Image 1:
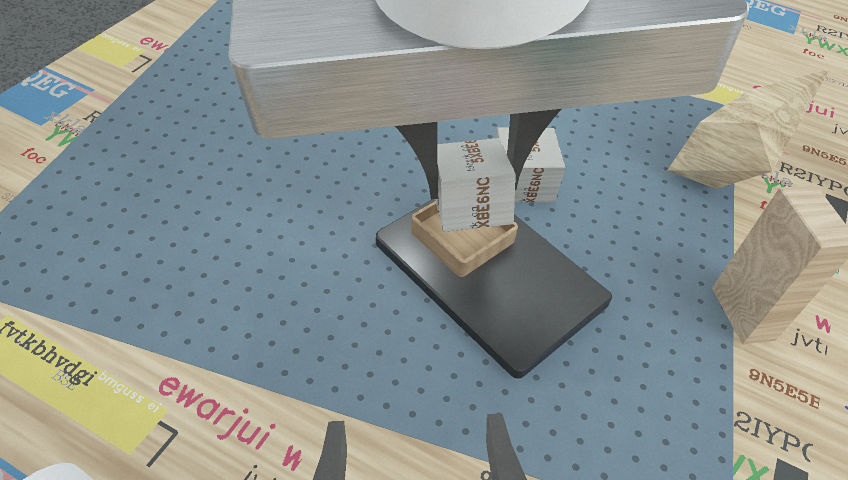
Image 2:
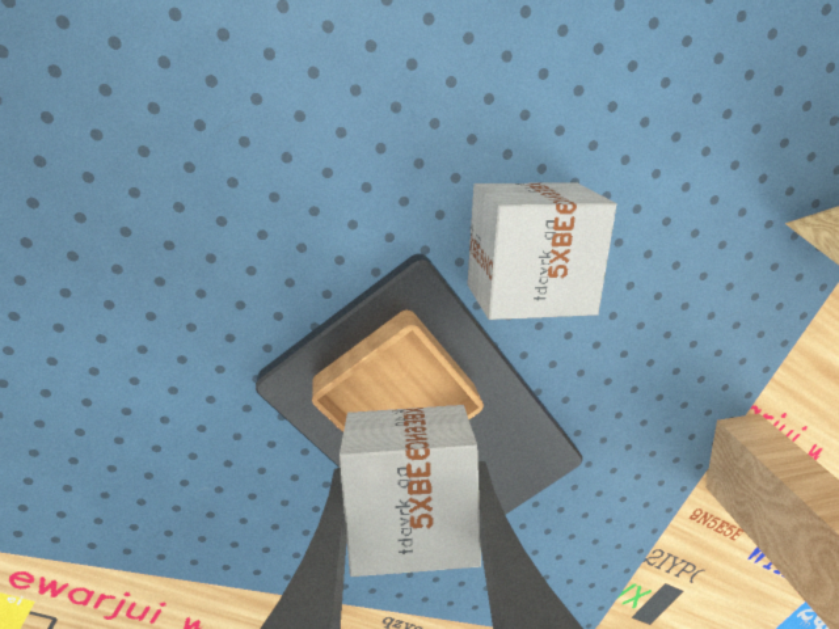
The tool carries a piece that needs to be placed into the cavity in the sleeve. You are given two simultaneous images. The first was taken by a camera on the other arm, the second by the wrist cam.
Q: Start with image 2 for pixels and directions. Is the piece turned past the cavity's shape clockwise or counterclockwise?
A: clockwise

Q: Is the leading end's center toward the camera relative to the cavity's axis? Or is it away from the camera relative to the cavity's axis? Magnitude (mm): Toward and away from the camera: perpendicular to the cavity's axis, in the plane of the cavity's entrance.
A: away, 7.4 mm

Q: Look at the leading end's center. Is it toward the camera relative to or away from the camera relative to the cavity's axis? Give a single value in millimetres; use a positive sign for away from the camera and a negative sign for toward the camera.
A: 7.4

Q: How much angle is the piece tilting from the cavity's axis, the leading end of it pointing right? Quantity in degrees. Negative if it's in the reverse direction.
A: 4

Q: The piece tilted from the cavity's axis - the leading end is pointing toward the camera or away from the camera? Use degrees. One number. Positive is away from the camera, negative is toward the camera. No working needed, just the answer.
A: 14

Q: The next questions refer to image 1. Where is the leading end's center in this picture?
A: [472, 208]

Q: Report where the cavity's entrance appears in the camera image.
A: [465, 220]

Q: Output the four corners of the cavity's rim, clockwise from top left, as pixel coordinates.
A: [414, 216], [466, 185], [515, 225], [463, 260]

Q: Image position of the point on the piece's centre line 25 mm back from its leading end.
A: [471, 159]

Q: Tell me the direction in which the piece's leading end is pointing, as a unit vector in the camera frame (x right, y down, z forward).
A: [0.05, 0.79, 0.61]

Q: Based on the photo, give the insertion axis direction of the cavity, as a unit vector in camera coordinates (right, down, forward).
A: [-0.07, 0.65, 0.76]

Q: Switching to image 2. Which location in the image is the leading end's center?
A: [408, 461]

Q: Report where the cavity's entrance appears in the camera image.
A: [400, 404]

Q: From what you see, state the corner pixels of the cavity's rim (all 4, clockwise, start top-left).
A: [316, 400], [412, 330], [479, 407], [389, 470]

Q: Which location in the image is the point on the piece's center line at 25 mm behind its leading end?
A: [412, 512]

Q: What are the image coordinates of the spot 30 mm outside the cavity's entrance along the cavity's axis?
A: [415, 473]

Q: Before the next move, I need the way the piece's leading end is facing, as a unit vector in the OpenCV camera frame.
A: [-0.05, -0.21, 0.98]

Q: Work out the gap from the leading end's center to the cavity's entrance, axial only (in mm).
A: 16.3 mm

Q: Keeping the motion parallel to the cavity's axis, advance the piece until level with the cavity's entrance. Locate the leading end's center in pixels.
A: [401, 425]

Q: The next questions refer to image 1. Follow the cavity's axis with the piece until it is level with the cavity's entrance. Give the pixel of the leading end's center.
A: [467, 233]
